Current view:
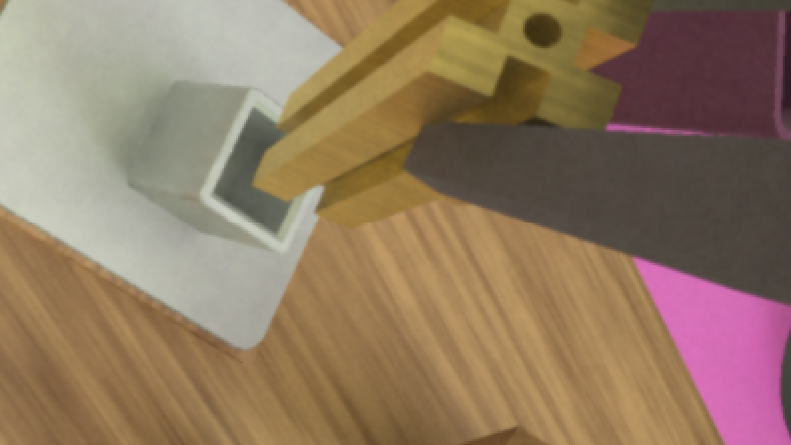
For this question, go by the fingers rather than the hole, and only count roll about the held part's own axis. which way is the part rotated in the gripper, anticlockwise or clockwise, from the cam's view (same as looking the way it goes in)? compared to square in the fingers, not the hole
anticlockwise
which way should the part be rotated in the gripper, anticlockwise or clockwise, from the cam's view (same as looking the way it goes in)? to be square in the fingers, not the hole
clockwise
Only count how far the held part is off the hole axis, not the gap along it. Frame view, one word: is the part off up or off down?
up
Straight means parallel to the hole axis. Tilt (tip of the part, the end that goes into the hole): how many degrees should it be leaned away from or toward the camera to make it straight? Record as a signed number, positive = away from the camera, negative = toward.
-31.9°
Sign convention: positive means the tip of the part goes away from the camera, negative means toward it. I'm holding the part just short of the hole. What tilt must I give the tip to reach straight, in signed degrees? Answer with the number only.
-31.9
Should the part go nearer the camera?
No
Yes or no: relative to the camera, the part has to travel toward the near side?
No
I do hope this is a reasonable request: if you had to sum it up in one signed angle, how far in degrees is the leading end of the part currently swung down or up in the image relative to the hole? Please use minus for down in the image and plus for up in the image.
-11.3°
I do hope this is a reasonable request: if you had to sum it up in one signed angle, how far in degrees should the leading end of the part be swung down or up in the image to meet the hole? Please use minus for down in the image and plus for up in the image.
+11.3°
